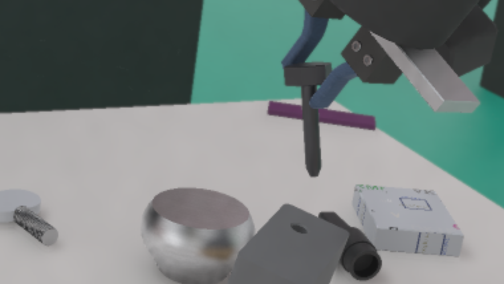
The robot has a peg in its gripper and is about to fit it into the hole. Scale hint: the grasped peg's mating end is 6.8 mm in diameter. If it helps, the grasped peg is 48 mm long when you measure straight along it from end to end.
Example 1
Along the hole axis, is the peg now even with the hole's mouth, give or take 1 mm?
no
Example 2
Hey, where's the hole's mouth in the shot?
(299, 228)
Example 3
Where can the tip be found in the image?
(314, 176)
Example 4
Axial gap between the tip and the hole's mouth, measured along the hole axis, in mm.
23.7 mm
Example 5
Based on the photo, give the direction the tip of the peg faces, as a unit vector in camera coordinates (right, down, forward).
[0.08, 0.99, 0.13]
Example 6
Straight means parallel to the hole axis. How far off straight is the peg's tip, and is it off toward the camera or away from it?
12°, toward the camera
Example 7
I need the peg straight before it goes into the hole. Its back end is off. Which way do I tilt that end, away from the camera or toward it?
Toward the camera.
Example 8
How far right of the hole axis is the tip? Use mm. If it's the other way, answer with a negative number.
-2.3
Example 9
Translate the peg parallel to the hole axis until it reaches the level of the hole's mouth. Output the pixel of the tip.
(296, 223)
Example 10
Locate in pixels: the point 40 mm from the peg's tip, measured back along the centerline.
(308, 82)
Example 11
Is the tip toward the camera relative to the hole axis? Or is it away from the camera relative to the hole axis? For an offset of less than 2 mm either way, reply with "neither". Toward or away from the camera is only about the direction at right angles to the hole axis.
away
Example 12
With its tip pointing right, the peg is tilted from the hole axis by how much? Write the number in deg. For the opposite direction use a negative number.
24
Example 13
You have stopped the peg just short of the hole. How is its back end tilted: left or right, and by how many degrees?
Left, 24°
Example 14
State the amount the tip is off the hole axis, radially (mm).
3.8 mm
